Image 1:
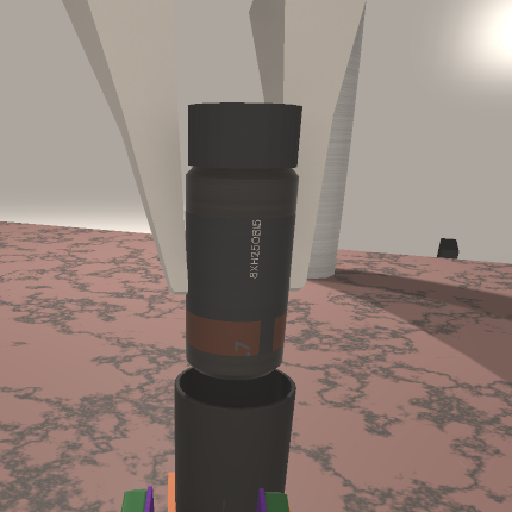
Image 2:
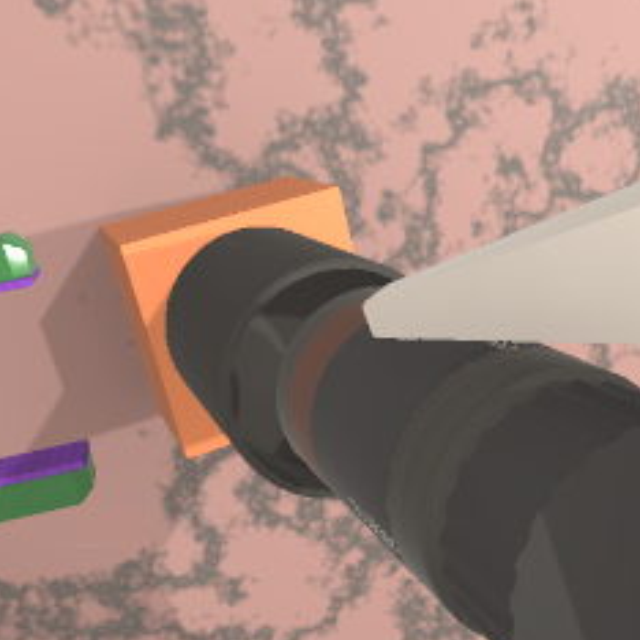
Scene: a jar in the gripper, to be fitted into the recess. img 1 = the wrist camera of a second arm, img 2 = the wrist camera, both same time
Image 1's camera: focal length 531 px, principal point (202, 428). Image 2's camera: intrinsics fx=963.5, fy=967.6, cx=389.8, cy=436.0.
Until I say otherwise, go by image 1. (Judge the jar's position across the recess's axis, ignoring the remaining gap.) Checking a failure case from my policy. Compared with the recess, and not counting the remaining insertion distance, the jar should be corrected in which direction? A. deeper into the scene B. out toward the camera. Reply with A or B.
B

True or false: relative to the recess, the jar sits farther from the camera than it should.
True
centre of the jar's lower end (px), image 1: (233, 363)
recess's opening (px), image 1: (235, 382)
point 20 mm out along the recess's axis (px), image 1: (238, 312)
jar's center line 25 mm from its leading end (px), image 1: (237, 272)
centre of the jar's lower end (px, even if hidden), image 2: (368, 384)
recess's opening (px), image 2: (342, 383)
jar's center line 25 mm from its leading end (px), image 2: (449, 438)
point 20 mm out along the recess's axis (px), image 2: (398, 424)
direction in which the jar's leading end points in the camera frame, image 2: [-0.38, -0.29, 0.88]
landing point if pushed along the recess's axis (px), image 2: (356, 376)
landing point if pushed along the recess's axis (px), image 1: (232, 379)

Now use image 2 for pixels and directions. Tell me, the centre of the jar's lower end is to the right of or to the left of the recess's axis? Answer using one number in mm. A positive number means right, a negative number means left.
2.0

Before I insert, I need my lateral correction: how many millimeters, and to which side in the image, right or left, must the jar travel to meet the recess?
2.0 mm, left
